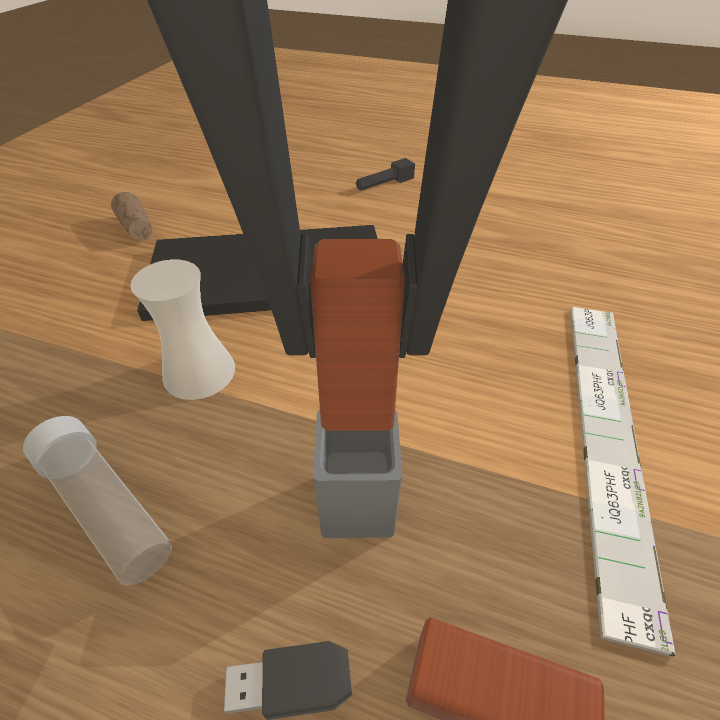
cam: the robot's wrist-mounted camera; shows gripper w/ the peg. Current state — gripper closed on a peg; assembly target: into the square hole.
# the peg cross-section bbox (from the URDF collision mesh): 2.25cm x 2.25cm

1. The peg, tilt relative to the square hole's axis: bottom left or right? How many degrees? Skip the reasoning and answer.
0 deg
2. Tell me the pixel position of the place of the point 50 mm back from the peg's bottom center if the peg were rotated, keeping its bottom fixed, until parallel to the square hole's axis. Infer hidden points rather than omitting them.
[357, 281]
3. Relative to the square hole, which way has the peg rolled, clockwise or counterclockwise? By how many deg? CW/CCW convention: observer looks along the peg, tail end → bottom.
Clockwise, 1 deg
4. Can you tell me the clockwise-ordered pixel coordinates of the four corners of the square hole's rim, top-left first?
[325, 415], [389, 415], [392, 471], [322, 472]
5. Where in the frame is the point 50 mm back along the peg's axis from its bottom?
[357, 269]
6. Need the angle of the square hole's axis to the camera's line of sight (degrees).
33 deg
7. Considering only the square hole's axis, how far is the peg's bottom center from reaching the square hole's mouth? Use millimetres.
20 mm
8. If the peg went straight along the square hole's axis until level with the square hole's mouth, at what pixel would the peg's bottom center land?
[357, 441]
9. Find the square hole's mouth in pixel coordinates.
[357, 442]
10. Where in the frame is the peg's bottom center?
[357, 406]
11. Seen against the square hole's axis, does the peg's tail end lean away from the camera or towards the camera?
Away
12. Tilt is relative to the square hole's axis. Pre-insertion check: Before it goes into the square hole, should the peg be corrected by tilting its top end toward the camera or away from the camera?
Its top end should be tilted 6° toward the camera.
